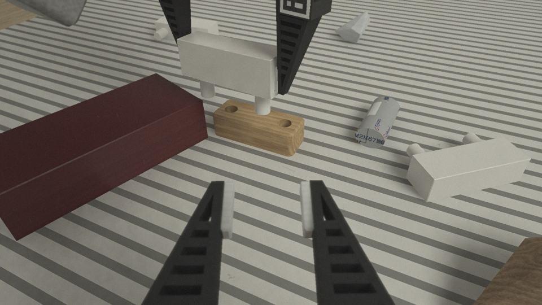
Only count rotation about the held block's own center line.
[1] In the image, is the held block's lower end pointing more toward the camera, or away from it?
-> away
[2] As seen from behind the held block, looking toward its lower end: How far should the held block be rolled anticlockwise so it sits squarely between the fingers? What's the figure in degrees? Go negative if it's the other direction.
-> -4
